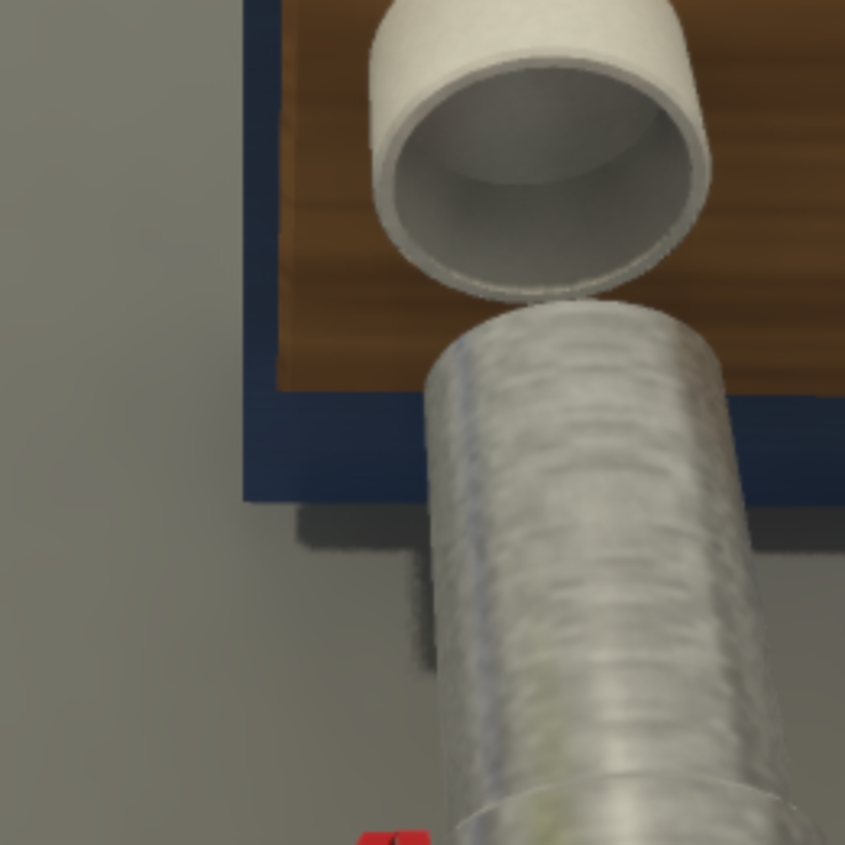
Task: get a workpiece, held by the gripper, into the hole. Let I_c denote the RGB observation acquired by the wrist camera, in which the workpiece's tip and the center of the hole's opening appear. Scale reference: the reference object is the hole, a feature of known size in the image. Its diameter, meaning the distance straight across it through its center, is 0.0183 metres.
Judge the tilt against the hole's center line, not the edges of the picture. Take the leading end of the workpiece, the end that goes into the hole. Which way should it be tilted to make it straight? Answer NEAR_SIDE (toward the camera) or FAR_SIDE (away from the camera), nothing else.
FAR_SIDE
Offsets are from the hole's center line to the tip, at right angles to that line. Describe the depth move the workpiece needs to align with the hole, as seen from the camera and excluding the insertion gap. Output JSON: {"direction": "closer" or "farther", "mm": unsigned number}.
{"direction": "closer", "mm": 5.1}
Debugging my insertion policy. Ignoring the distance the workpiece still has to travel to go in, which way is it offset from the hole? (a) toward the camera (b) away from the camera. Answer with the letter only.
b
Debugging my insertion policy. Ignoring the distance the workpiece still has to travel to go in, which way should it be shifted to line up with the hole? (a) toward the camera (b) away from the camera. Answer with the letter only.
a
